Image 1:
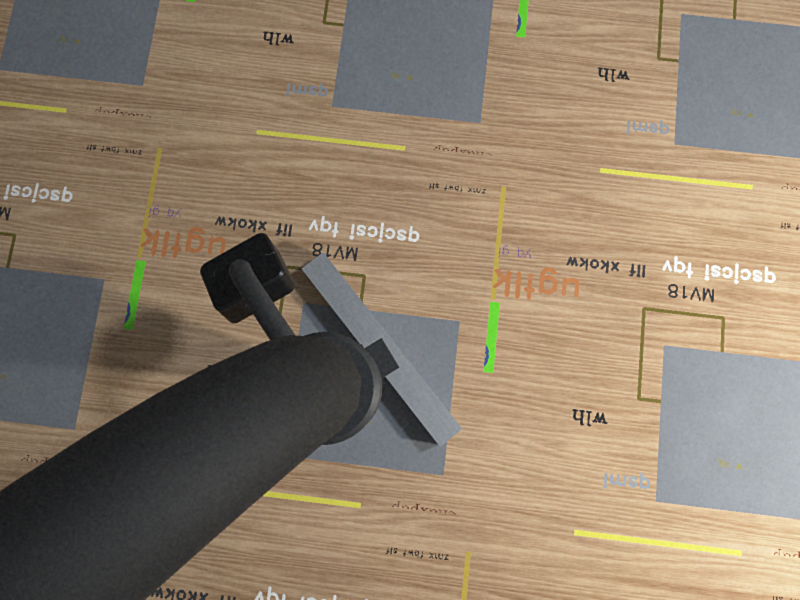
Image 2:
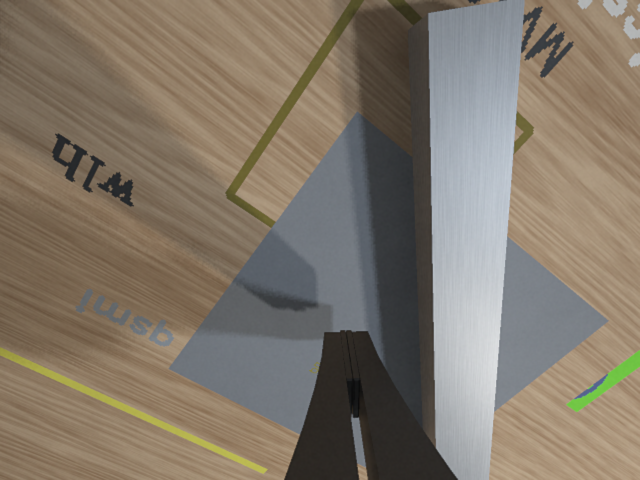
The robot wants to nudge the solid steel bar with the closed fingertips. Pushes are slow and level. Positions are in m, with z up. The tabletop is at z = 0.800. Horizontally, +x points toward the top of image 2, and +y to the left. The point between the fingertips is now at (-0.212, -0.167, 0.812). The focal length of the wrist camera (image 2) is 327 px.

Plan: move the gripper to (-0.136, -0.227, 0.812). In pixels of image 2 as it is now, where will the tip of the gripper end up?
(550, 143)

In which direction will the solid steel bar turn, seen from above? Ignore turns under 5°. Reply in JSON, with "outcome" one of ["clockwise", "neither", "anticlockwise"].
{"outcome": "clockwise"}
